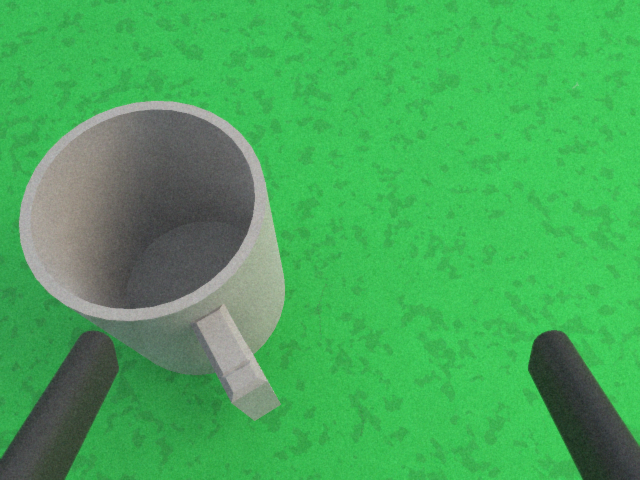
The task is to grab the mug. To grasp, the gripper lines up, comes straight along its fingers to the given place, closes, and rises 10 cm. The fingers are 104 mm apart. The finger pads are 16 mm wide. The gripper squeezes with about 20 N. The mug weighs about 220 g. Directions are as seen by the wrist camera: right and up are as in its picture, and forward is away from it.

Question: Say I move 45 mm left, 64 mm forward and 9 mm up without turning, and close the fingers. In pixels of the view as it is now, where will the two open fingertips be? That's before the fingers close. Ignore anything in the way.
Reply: (59, 295) and (341, 295)

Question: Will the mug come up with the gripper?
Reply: Yes.

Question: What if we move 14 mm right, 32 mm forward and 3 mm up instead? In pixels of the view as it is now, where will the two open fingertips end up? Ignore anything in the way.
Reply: (198, 325) and (533, 324)

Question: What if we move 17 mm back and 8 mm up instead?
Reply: (88, 336) and (558, 336)

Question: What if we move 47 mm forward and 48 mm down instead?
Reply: (168, 469) and (476, 469)
